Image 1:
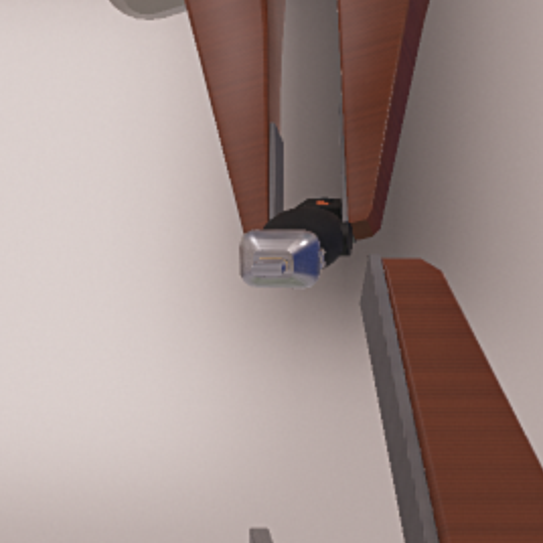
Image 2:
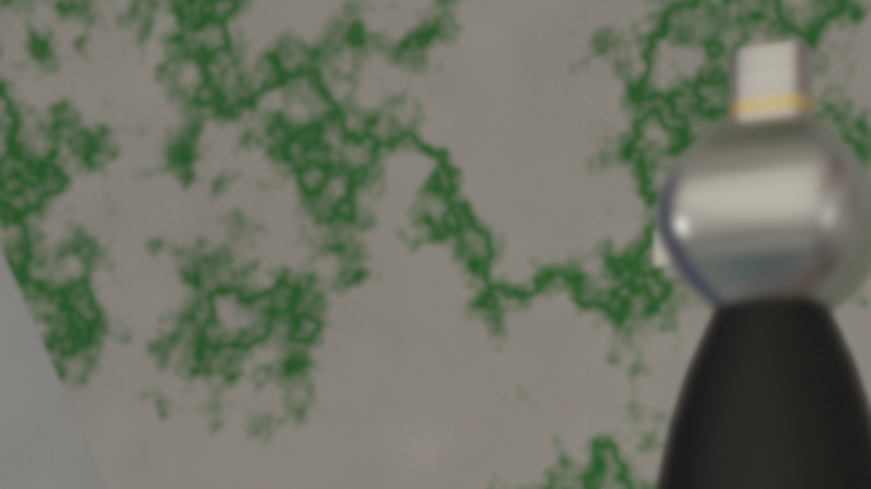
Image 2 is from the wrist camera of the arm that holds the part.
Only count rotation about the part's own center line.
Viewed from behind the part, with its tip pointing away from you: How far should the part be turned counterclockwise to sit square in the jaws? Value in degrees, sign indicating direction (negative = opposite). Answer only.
-15
